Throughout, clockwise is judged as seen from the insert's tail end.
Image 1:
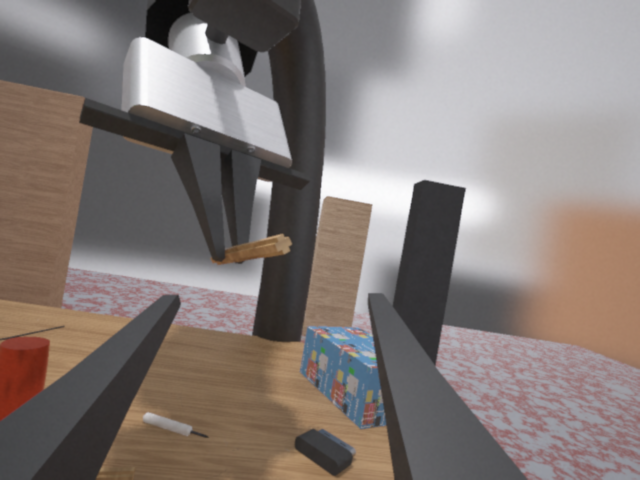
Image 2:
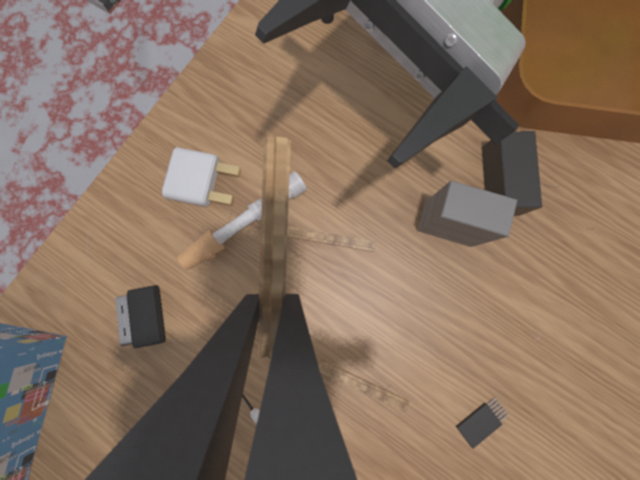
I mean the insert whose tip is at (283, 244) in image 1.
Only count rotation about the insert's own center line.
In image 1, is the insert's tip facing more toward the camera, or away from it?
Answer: toward
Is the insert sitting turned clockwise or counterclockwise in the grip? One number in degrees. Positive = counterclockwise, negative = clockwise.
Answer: -31
